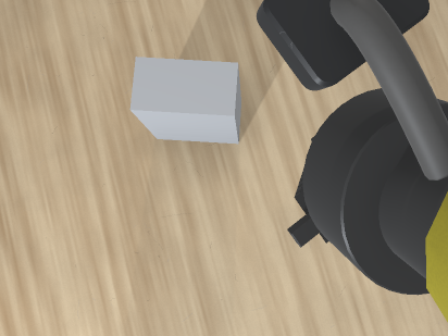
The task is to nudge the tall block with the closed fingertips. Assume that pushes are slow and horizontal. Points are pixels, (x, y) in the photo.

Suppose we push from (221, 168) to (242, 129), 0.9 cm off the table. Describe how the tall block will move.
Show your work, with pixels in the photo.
In the photo, it goes mostly up.
The center of mass is at (193, 105). Projected to the push's height, it's at (198, 117).
The push's line passes right of the center of mass.
Pushing up, right of the center of mass, turns it counterclockwise.
Answer: It slides, and turns counterclockwise by about 20° (seen from above).
